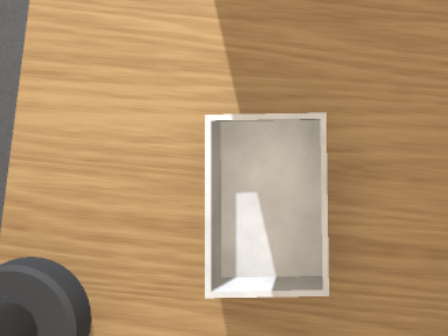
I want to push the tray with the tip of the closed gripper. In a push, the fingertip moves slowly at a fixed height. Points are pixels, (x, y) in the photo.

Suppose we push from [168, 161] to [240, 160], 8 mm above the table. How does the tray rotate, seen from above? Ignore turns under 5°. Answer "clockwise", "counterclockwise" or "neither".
clockwise
